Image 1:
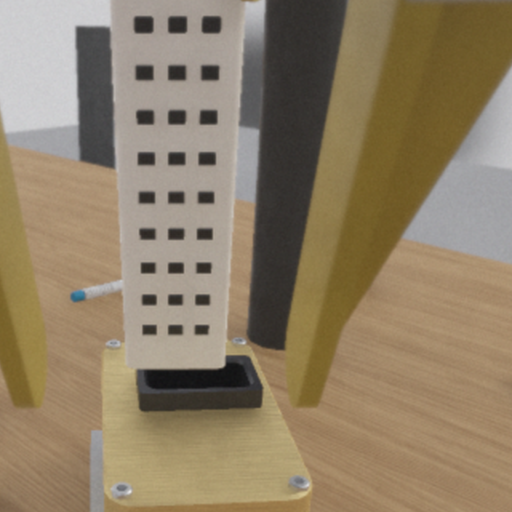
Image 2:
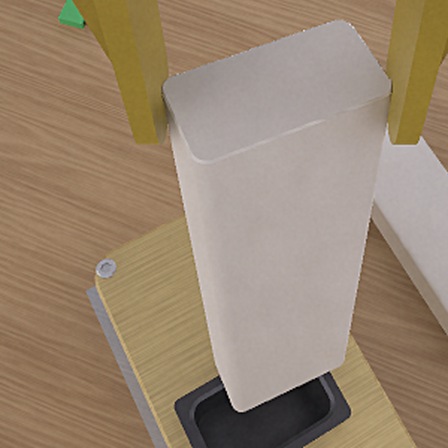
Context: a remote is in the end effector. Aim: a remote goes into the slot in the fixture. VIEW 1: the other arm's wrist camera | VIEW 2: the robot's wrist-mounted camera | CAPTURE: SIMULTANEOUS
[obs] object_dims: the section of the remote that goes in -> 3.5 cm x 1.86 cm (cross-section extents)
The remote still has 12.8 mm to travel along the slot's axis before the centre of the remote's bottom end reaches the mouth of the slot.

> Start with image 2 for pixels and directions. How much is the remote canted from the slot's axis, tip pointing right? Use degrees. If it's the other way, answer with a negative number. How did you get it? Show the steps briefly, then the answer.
Tip at (279, 358)
50 mm back along its center line: (279, 286)
If it were straight, that would be at (291, 325)
The difference has a component of 12.6 px left
At about 4.2 px/mm, that's 12.6 / 4.2 = 3.0 mm
Its top leans asin(3.0 / 50) = 3° that way, so its tip points right
So: 3
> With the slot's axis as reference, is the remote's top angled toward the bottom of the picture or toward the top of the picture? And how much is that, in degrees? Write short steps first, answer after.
Tip at (279, 358)
50 mm back along its center line: (279, 286)
If it were straight, that would be at (291, 325)
The difference has a component of 38.9 px toward the top of the picture
At about 4.29 px/mm, that's 38.9 / 4.29 = 9.1 mm
Its top leans asin(9.1 / 50) = 10° that way, so its tip points toward the bottom of the picture
So: Up, 10°
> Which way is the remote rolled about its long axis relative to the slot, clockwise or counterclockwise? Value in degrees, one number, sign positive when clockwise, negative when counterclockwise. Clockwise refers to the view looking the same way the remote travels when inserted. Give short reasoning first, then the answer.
Across its tip, its midline runs from (223, 384) to (333, 334)
Matched to the slot, that would run from (226, 389) to (330, 329)
So it's rolled about 5° clockwise
So: 5
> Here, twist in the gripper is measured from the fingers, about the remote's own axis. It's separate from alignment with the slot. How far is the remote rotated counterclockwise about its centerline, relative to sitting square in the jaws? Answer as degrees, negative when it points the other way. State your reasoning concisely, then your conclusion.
Across its tip, its midline runs from (223, 384) to (333, 334)
Square in the fingers, that would run from (219, 359) to (339, 358)
So it's rolled about 25° counterclockwise
So: 25
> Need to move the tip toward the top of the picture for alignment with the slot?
No
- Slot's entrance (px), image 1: (197, 373)
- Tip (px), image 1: (175, 353)
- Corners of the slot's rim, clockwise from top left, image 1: (145, 361), (241, 359), (252, 385), (149, 388)
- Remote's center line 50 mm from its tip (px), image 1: (175, 228)
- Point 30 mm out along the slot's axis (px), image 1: (200, 300)
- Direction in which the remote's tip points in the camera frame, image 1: [0.00, 0.80, 0.59]
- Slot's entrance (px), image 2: (263, 408)
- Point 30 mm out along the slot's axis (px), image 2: (267, 397)
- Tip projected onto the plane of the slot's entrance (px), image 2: (277, 365)
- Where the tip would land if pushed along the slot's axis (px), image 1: (174, 384)
